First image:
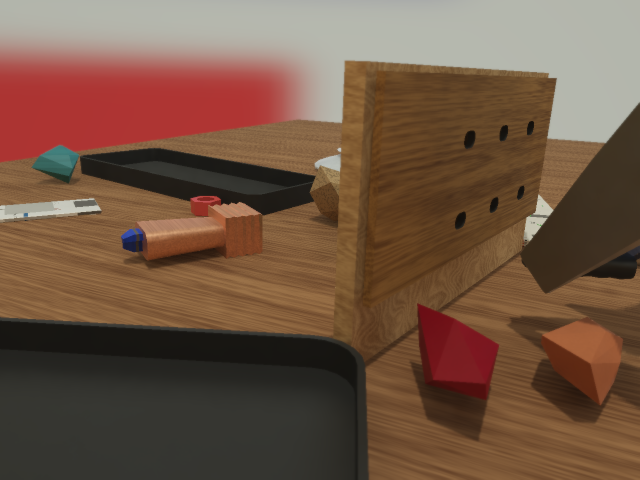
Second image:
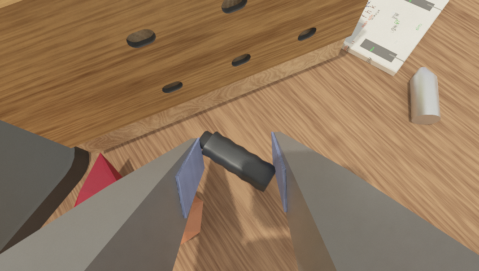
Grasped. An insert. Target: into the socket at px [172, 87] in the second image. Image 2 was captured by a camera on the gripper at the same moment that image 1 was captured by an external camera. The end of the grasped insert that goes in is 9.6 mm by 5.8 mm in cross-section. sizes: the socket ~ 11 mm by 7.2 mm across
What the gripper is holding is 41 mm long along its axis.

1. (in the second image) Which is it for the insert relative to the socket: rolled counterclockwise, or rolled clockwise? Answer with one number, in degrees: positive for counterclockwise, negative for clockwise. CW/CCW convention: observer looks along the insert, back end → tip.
0

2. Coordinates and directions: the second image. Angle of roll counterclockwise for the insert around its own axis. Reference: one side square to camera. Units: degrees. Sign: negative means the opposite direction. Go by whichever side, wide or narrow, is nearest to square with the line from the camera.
-9

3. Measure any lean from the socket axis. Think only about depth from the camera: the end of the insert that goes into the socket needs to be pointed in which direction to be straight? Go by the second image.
Toward the camera

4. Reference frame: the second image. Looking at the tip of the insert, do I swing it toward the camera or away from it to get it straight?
Toward

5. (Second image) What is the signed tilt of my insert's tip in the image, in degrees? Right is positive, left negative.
-34°

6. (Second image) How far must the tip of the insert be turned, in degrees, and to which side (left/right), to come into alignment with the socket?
34 degrees, right

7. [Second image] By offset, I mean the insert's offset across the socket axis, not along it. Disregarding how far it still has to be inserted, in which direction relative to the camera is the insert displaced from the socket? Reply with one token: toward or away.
away

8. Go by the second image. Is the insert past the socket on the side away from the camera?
Yes

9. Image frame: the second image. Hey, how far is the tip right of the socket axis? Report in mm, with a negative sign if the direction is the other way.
5.1

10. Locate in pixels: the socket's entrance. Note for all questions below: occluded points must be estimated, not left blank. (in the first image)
(460, 220)

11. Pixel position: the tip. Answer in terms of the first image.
(525, 258)

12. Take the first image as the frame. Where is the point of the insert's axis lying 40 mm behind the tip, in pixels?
(626, 265)

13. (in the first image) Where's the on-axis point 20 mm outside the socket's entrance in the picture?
(507, 230)

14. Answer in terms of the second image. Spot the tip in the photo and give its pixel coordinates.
(202, 138)

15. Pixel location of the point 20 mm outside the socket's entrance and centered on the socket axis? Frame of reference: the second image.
(184, 119)

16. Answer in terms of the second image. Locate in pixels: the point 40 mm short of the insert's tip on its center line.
(268, 179)

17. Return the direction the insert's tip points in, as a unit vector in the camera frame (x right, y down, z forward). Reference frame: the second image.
[-0.83, -0.49, 0.25]

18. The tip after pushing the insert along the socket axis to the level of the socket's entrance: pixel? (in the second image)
(186, 95)

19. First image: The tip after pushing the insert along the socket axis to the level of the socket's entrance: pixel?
(461, 244)
